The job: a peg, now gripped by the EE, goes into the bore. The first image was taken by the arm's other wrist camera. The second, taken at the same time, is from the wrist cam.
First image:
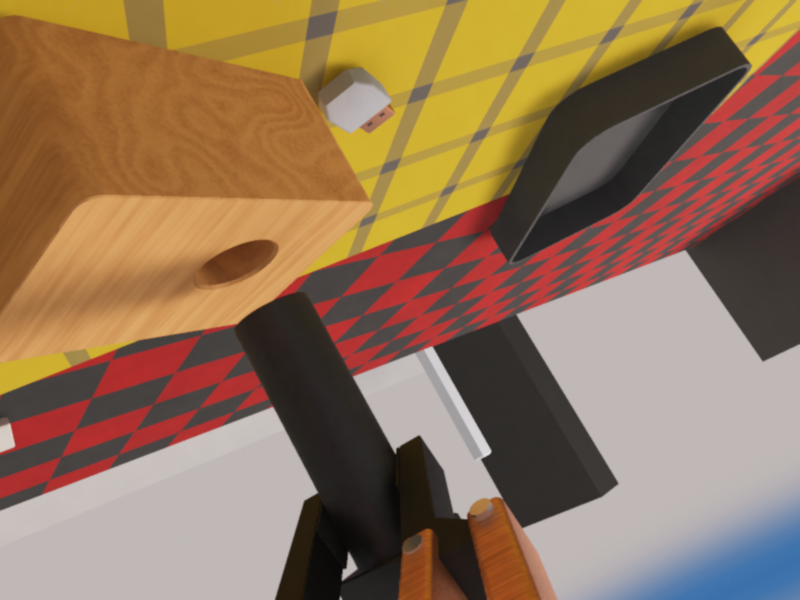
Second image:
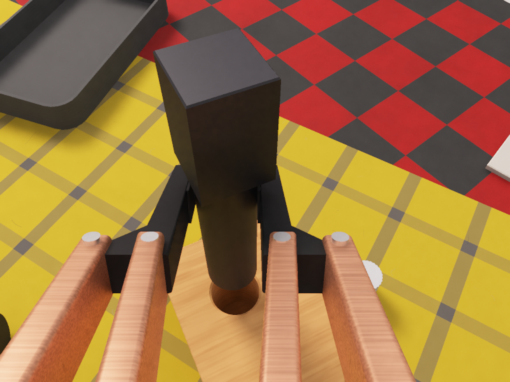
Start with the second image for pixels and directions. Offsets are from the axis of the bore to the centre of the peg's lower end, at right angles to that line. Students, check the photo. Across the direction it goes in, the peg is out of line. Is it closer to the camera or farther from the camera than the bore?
Farther

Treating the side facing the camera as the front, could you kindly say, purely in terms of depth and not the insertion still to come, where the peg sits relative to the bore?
Behind it

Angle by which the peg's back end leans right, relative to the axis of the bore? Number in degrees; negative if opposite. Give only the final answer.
0

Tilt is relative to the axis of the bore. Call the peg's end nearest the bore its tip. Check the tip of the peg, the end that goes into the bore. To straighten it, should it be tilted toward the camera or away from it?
Away from it

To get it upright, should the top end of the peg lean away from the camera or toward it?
toward
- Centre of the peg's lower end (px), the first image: (271, 313)
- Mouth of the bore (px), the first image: (236, 265)
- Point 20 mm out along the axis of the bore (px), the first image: (268, 328)
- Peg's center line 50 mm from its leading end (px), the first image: (359, 476)
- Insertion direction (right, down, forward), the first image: [-0.47, -0.85, 0.24]
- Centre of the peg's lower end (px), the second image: (232, 267)
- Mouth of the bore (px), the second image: (235, 290)
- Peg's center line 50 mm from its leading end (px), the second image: (226, 202)
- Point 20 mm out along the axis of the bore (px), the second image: (233, 273)
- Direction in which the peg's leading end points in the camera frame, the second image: [0.01, 0.62, 0.79]
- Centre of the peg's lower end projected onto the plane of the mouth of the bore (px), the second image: (233, 281)
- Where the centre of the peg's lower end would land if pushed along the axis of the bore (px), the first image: (247, 266)
